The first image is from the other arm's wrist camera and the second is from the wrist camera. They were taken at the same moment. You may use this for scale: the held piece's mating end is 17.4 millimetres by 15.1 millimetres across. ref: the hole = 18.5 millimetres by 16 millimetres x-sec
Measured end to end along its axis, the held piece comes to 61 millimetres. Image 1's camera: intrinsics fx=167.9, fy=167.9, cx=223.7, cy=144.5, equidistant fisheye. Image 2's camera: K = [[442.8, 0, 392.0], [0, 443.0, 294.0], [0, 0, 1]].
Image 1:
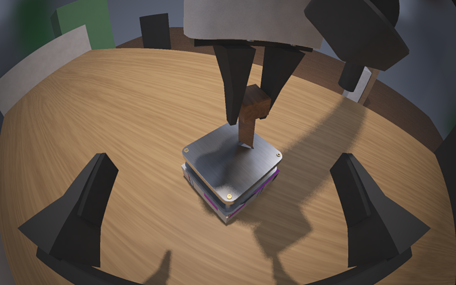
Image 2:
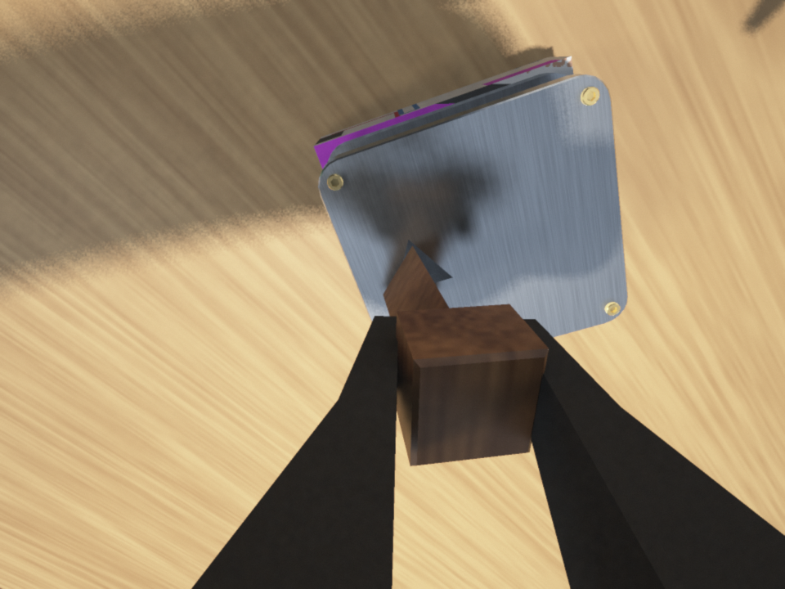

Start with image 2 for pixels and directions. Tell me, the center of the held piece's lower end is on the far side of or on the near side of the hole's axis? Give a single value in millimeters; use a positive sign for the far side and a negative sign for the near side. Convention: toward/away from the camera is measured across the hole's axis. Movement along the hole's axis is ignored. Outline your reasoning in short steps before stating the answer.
Image 2: leading end at (411, 277), hole at (418, 271)
Image 1: leading end at (247, 140), hole at (246, 143)
Let g be the gap along the axis, d the offset away from image 2's camera, and s the offset to the right in image 2
s ≈ -2.4 mm
In image 2 it looks 1.5 mm out along the axis: 0.42 g + 0.91 d + 0.02 s = 1.5
In image 1 it looks 2.6 mm out along the axis: 0.68 g + 0.5 d - 0.53 s = 2.6
Solving: g = 1.1 mm, d = 1.2 mm
So: +1.2

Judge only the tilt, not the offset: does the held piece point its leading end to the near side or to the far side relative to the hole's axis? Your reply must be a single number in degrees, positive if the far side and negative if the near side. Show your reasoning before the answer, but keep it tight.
Leading end at (411, 277)
50 mm back along its center line: (459, 375)
If it were straight, that would be at (427, 384)
The difference has a component of 2.8 px to the near side
At about 3.99 px/mm, that's 2.8 / 3.99 = 0.7 mm
Its tail end leans asin(0.7 / 50) = 1° that way, so its leading end points to the far side
So: +1

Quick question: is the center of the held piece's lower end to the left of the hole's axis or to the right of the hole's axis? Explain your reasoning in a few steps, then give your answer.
Leading end at (411, 277), hole at (418, 271)
Gap along the axis ≈ 1.1 mm
Pushed straight in, it lands at (411, 276)
Its miss has a component of 8.1 px left
Scale that way ≈ 3.33 px/mm
Offset = 8.1 / 3.33 = 2.4 mm
So: Left

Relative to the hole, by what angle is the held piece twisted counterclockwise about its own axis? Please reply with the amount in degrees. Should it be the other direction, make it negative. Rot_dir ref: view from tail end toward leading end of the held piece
-18

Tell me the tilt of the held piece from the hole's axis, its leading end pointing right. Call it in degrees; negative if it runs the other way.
-8

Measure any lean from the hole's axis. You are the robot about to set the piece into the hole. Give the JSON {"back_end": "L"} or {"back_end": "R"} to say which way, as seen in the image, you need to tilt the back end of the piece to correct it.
{"back_end": "L"}
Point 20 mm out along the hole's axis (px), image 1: (249, 129)
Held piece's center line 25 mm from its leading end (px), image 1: (249, 124)
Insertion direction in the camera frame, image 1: [-0.04, 0.66, 0.75]
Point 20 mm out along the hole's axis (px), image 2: (424, 303)
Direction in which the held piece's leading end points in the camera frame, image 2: [-0.15, -0.42, 0.89]
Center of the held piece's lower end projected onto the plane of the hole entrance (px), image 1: (247, 141)

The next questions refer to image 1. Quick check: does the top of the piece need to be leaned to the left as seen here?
No.

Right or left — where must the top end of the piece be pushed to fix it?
It must be pushed to the right.
